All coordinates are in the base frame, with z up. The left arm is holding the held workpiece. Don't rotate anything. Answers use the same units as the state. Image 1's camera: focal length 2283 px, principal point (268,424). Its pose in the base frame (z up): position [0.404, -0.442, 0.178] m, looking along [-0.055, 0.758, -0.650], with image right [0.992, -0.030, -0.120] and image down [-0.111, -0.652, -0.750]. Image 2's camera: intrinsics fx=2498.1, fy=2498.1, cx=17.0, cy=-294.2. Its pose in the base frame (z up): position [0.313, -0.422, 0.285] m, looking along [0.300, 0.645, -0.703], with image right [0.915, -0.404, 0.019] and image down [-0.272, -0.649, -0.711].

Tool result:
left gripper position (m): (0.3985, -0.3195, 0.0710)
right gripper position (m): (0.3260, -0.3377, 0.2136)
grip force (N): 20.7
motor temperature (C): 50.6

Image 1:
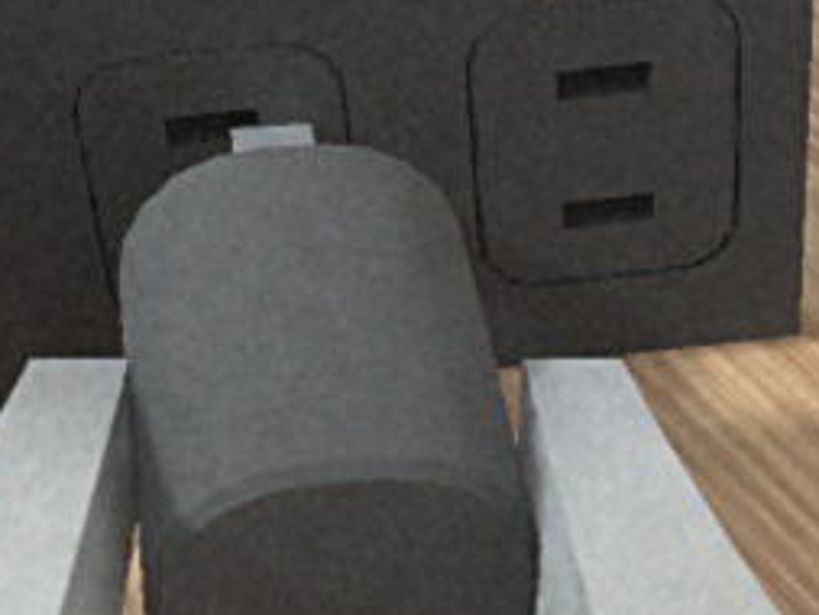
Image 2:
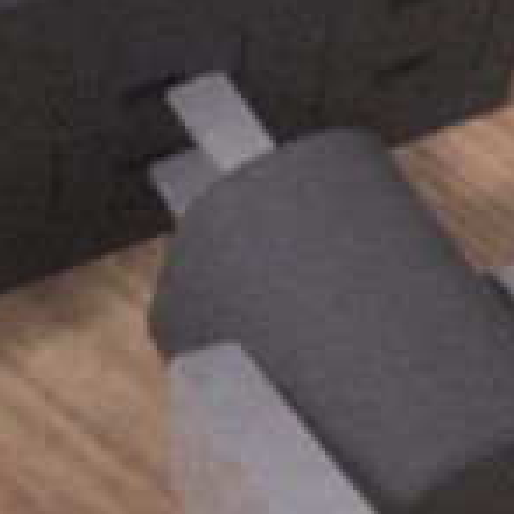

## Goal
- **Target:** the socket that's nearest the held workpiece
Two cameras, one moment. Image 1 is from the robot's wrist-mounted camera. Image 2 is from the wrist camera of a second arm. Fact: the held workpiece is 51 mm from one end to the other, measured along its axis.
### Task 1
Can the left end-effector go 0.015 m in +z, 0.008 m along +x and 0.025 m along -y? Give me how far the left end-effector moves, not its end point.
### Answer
(0.0080, -0.0250, 0.0150)
